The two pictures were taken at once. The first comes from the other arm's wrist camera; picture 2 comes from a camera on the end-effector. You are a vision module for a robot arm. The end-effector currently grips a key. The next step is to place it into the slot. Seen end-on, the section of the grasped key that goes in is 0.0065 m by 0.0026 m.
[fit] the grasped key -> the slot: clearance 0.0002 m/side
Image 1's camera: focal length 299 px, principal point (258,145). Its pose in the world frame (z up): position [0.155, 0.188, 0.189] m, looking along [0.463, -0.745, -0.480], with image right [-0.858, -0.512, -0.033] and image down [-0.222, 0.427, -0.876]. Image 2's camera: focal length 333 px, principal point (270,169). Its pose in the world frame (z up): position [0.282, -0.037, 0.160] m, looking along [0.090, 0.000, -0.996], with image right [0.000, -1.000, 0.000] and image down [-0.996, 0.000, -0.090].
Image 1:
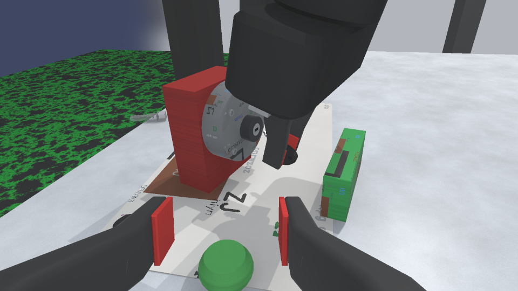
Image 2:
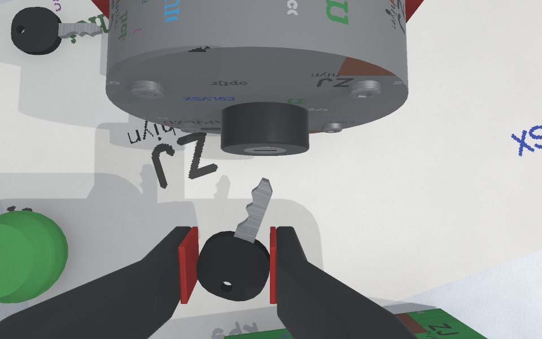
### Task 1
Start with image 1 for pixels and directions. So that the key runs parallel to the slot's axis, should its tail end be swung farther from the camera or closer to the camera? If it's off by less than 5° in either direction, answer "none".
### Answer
farther
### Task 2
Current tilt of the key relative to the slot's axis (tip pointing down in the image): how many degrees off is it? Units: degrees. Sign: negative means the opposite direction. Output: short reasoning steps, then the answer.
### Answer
Tip at (264,131)
30 mm back along its center line: (283,152)
If it were straight, that would be at (292,137)
The difference has a component of 16.4 px down in the image
At about 1.09 px/mm, that's 16.4 / 1.09 = 15.0 mm
Its tail end leans asin(15.0 / 30) = 30° that way, so its tip points up in the image
Final answer: -30
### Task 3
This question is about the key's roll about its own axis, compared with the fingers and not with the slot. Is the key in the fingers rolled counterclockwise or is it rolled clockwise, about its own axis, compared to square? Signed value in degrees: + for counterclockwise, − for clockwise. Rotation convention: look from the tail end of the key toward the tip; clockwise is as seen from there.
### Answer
+4
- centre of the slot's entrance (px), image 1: (256,129)
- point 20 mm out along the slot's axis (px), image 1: (274,133)
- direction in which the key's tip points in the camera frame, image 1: [-0.58, -0.68, 0.45]
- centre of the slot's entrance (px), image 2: (265,150)
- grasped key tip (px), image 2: (265,179)
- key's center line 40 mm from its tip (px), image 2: (226,286)
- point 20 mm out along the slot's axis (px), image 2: (264,218)
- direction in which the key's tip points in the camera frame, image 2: [0.33, -0.89, -0.31]
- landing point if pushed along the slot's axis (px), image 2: (265,150)
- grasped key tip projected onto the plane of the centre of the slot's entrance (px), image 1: (256,129)
